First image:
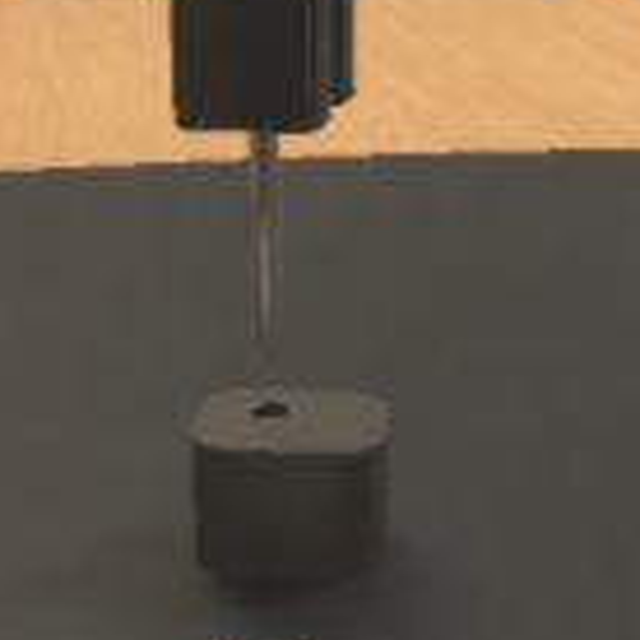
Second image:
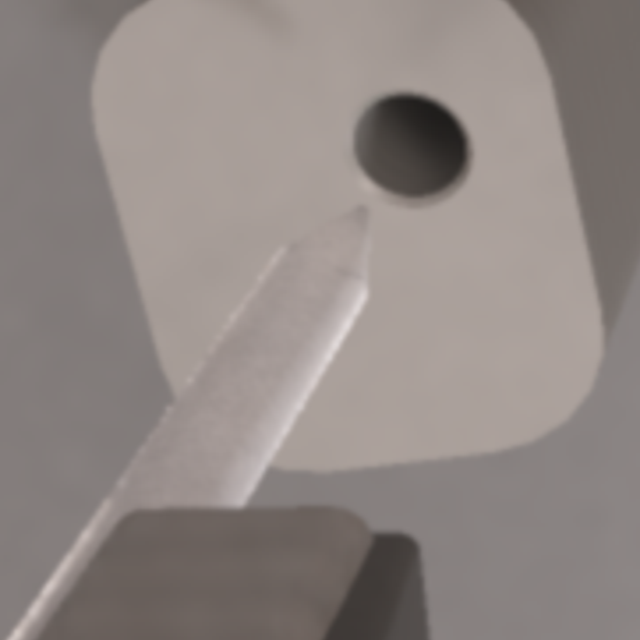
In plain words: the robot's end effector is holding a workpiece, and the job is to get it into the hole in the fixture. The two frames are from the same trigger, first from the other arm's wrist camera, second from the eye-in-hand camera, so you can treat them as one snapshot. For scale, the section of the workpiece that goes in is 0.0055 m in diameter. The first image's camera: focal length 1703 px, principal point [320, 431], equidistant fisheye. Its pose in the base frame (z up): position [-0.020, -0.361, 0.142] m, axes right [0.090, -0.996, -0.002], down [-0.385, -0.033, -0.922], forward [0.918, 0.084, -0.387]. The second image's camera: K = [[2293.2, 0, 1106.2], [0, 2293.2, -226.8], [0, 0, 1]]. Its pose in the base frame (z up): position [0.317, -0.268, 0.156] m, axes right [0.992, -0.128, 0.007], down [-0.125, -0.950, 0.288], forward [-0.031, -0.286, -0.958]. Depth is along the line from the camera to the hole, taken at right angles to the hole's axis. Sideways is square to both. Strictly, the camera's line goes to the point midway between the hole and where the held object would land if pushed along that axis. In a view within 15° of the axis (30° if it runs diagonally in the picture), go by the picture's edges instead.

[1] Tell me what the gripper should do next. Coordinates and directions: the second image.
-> It's lined up and straight, so guide it straight in.
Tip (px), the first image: [266, 362]
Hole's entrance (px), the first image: [268, 409]
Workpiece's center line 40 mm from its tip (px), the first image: [263, 147]
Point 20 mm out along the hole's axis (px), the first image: [267, 305]
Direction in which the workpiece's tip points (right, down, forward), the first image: [0.00, 0.92, 0.39]
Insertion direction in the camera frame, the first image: [0.00, 0.92, 0.39]
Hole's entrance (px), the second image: [408, 149]
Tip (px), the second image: [362, 211]
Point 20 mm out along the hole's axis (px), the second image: [303, 313]
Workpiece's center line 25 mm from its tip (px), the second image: [206, 455]
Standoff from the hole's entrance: 9.0 mm
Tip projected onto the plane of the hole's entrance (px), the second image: [406, 143]
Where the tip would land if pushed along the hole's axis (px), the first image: [266, 409]
